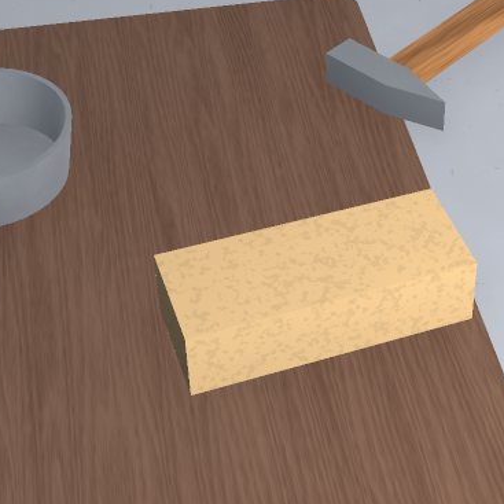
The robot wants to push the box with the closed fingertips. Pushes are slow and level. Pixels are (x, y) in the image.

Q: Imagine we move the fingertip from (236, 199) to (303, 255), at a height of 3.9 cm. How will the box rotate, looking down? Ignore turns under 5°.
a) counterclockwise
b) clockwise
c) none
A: c
